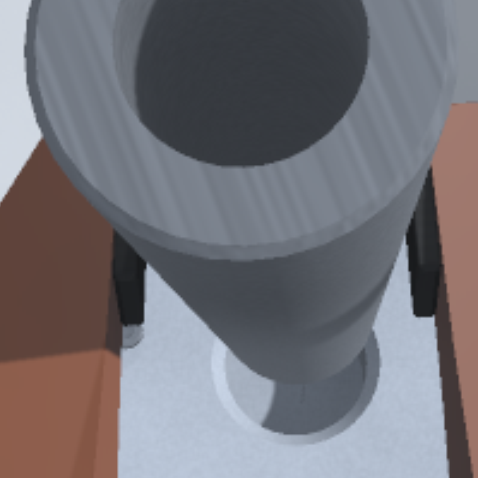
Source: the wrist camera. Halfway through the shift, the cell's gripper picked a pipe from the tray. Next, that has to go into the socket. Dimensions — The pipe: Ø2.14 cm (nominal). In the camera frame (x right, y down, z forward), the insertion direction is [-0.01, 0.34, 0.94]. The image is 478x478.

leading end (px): x=296, y=305
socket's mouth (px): x=295, y=361
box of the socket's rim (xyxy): [224, 292, 367, 432]
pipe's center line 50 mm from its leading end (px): x=287, y=260
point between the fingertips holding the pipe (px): x=273, y=130
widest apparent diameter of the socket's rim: 143 px
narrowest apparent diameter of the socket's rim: 139 px
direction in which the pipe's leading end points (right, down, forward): [0.02, 0.16, 0.99]
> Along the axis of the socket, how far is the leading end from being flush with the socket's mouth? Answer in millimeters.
Hard to tell from nearly end-on: about 19 to 44 mm. A look from the side would settle it.
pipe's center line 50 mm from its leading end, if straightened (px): x=298, y=177
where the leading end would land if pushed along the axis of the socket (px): x=295, y=362
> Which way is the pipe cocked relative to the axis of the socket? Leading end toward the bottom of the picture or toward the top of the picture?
up
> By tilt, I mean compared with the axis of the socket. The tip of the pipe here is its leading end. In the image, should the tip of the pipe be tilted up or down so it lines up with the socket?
down
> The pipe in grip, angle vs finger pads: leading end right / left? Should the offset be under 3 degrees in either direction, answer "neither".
neither
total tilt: 10 degrees
